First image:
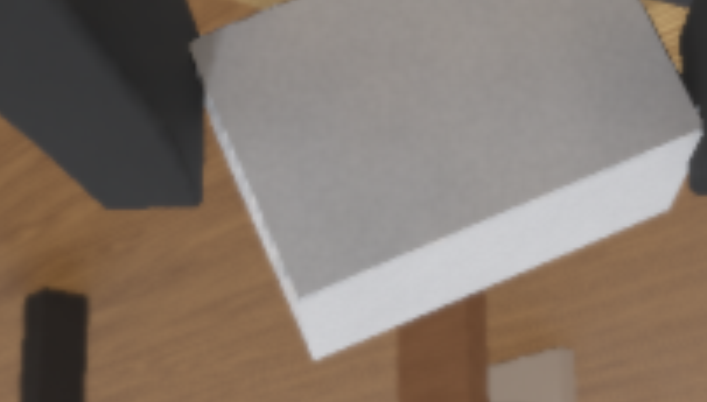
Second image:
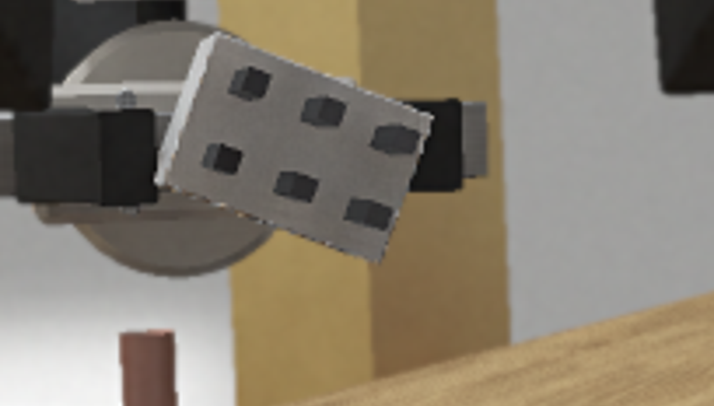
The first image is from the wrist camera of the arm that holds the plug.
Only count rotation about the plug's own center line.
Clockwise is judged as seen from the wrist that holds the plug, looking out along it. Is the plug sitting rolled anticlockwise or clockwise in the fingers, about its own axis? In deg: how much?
23° anticlockwise

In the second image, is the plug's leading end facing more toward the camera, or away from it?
toward

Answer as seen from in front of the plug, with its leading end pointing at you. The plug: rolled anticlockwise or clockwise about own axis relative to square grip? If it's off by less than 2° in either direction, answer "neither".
clockwise
